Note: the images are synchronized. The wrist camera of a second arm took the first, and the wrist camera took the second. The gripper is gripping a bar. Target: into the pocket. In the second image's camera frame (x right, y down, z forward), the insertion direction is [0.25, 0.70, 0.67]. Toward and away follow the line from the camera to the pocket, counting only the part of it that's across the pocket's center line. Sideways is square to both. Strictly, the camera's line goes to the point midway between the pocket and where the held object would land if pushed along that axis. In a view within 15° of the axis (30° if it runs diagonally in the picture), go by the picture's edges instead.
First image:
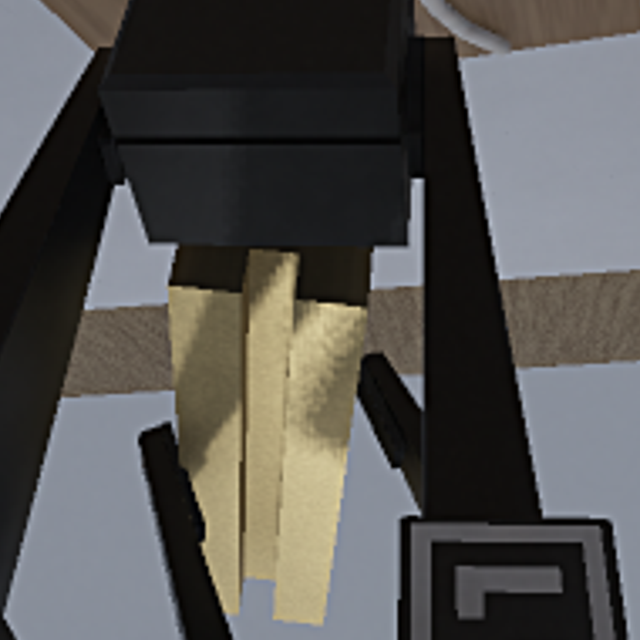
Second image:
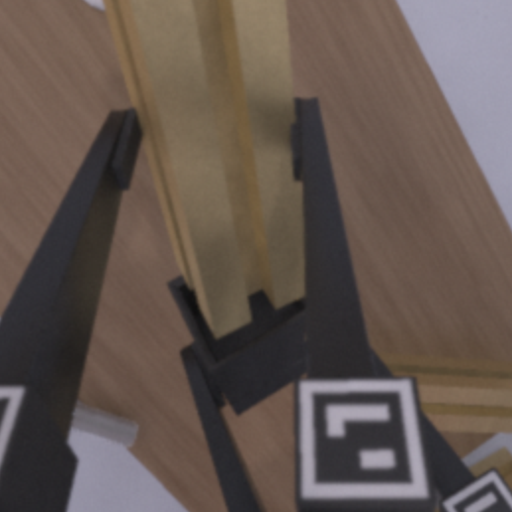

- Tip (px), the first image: (280, 218)
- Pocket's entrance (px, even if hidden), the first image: (292, 148)
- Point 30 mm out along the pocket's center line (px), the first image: (313, 267)
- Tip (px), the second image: (241, 278)
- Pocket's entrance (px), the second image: (237, 294)
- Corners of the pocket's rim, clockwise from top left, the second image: (176, 284), (258, 237), (304, 305), (213, 359)
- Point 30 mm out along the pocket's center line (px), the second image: (210, 237)
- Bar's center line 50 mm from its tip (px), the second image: (217, 154)
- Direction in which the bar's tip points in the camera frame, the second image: [0.11, 0.76, 0.64]
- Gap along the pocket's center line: 11.8 mm
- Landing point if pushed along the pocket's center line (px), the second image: (251, 299)
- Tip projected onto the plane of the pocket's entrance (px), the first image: (270, 168)

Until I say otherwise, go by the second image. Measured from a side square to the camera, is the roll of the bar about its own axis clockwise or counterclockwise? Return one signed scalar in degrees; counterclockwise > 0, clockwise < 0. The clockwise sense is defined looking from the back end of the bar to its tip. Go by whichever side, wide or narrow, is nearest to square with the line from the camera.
17

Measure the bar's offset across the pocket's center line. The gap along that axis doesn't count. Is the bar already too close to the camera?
Yes

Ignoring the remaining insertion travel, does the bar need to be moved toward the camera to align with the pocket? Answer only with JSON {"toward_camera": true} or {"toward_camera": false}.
{"toward_camera": false}

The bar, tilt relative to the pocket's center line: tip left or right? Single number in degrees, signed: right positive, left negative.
-9

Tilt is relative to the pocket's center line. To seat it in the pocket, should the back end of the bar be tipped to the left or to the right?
left

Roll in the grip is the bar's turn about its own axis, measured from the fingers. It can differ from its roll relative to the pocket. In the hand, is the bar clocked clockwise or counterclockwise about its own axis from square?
Counterclockwise

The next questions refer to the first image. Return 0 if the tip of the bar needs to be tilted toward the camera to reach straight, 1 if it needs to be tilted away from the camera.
1

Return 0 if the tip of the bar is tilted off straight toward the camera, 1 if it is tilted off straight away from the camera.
0
